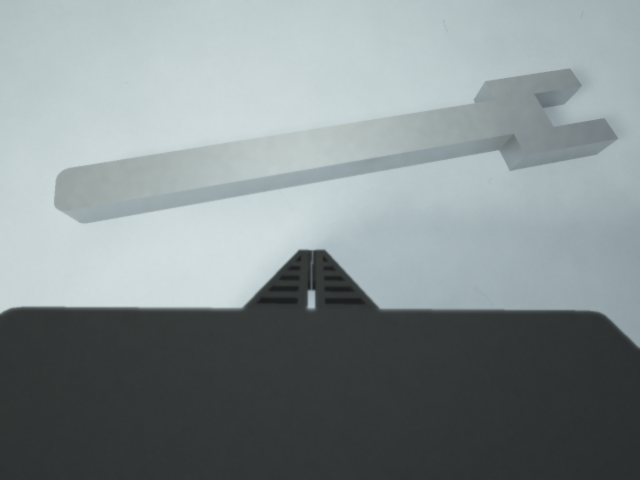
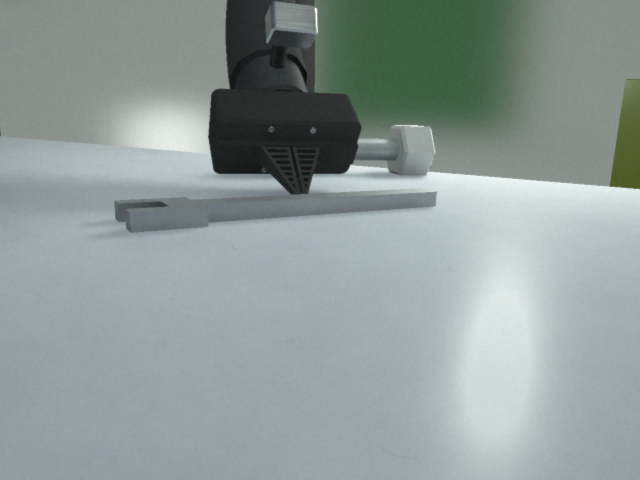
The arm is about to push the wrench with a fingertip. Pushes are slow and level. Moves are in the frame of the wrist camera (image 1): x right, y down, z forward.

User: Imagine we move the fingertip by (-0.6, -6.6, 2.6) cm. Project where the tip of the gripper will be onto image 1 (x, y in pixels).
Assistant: (299, 108)

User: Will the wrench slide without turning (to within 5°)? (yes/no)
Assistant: no

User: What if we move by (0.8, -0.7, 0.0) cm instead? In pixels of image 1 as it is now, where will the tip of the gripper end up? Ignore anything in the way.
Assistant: (332, 235)
